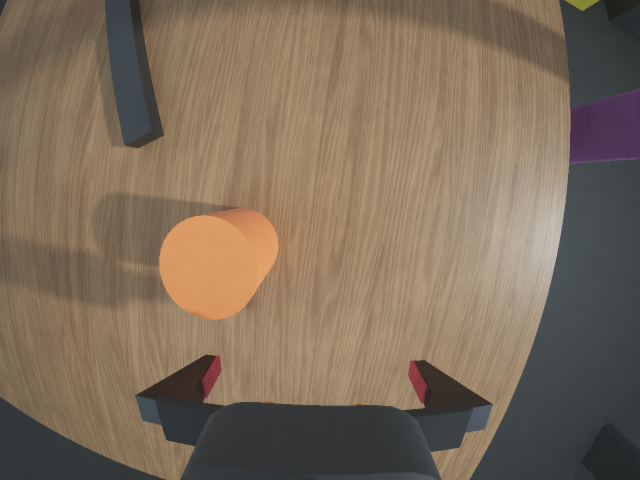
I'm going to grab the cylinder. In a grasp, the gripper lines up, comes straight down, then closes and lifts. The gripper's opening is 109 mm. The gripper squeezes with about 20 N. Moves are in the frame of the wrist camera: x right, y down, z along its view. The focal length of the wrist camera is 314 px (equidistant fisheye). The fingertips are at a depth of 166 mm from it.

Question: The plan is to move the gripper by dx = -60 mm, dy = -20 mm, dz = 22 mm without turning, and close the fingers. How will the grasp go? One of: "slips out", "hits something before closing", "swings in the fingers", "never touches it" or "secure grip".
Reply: never touches it

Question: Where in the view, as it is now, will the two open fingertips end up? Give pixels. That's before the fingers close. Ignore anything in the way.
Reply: [148, 314] and [307, 327]

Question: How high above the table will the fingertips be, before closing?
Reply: 58 mm

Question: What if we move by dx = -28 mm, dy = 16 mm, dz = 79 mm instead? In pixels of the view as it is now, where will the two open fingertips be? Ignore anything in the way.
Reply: [218, 343] and [348, 350]

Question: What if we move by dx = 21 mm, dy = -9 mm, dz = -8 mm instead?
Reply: [251, 356] and [448, 356]

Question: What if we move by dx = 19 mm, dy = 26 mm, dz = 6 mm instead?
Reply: [256, 400] and [431, 399]

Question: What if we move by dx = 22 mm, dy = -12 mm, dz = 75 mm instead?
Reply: [274, 315] and [410, 317]

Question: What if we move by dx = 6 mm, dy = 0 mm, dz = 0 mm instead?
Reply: [231, 363] and [418, 367]

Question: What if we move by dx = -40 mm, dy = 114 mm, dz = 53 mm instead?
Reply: [208, 451] and [333, 461]

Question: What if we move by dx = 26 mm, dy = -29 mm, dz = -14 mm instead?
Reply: [258, 324] and [463, 323]
